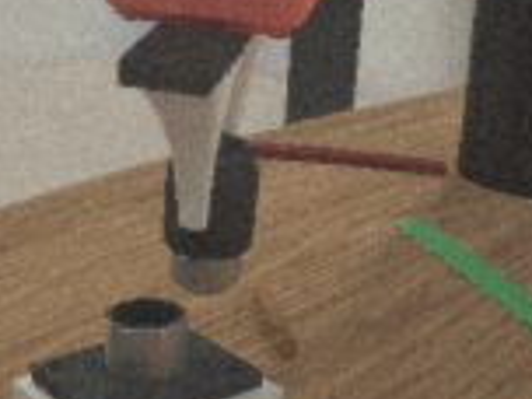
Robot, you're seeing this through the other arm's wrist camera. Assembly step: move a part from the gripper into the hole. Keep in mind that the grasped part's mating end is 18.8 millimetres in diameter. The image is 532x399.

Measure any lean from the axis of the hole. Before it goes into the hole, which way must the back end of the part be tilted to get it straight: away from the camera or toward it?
The back end must be tilted 10° away from the camera.
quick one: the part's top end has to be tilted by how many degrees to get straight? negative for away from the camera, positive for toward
-10°
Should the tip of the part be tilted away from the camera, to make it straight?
No
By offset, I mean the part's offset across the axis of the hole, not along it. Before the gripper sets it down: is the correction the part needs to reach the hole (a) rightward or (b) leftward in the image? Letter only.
b
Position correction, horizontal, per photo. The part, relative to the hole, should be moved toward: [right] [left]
Left
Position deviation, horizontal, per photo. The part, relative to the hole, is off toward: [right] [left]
Right
